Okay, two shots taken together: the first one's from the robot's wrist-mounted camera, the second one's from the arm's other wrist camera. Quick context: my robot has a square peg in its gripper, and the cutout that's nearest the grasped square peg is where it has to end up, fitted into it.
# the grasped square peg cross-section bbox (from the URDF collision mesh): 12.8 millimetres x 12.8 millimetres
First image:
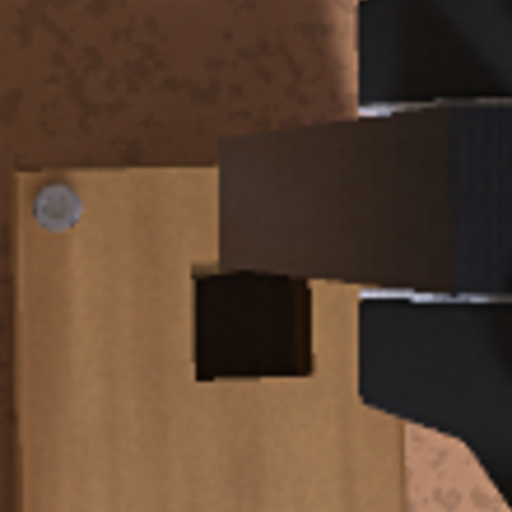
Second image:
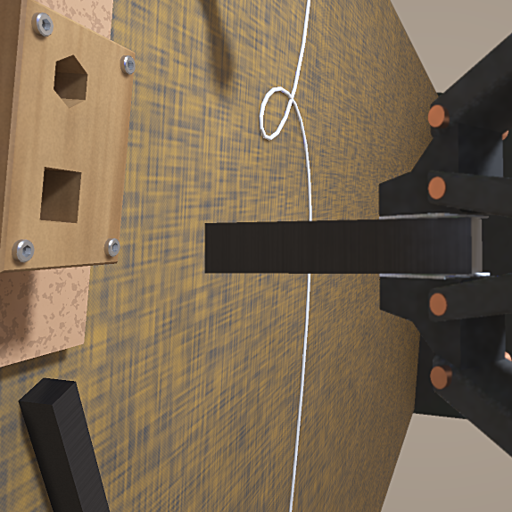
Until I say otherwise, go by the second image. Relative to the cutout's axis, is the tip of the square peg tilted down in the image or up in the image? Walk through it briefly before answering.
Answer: Tip at (219,248)
50 mm back along its center line: (398,246)
If it were straight, that would be at (405,264)
The difference has a component of 18.5 px up in the image
At about 3.99 px/mm, that's 18.5 / 3.99 = 4.6 mm
Its tail end leans asin(4.6 / 50) = 5° that way, so its tip points down in the image
So: Down
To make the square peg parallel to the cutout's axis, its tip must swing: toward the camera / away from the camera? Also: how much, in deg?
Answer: 10 degrees toward
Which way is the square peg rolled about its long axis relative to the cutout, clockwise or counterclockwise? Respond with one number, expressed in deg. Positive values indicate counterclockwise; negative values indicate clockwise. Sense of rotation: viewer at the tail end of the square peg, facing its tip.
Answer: -1
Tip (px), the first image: (280,201)
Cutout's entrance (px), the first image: (252,319)
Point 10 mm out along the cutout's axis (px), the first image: (257,316)
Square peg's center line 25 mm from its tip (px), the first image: (351,201)
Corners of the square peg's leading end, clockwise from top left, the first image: (218,138), (341,138), (342,263), (218,266)
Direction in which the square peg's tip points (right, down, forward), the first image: [-0.36, 0.03, 0.93]
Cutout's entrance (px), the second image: (61,196)
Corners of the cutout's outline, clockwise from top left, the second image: (44,166), (81,172), (77,223), (39,222)
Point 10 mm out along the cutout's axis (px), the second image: (95,199)
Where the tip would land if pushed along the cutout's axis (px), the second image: (57,233)
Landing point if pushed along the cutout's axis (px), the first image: (254,237)
